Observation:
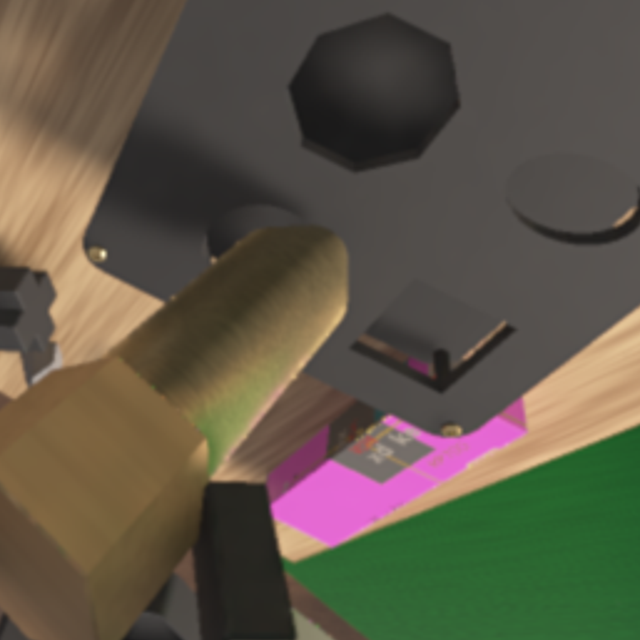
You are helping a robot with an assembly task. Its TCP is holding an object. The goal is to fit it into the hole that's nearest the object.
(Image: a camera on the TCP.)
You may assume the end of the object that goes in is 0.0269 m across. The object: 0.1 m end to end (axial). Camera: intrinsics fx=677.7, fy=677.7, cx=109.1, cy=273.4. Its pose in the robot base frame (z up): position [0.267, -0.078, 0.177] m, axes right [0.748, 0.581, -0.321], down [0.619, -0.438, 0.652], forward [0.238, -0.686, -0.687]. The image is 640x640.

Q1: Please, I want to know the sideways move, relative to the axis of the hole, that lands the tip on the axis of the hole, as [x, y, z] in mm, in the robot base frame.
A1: [-5.7, -12.8, 1.1]
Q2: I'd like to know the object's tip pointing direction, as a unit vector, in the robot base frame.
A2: [0.34, 0.11, -0.93]
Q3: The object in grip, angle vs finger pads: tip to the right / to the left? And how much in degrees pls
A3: Right, 38°
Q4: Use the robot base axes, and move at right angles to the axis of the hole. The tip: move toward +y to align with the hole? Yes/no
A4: No
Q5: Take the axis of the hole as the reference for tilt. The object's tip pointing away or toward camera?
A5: away
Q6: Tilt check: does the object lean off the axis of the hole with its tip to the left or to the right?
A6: Right
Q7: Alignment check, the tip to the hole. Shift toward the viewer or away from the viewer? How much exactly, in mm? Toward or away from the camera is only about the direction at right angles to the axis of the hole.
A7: Away, 6 mm
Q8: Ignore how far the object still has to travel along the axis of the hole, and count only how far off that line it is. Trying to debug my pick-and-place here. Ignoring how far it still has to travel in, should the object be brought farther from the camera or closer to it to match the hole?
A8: Farther
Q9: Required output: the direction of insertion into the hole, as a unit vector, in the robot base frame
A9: [0.04, -0.10, -0.99]
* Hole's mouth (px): (260, 255)
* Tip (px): (317, 252)
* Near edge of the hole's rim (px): (266, 205)
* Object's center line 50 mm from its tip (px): (202, 367)
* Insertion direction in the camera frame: [0.28, -0.58, 0.76]
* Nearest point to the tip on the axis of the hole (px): (258, 265)
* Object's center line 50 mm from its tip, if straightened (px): (302, 412)
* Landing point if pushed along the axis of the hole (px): (318, 242)
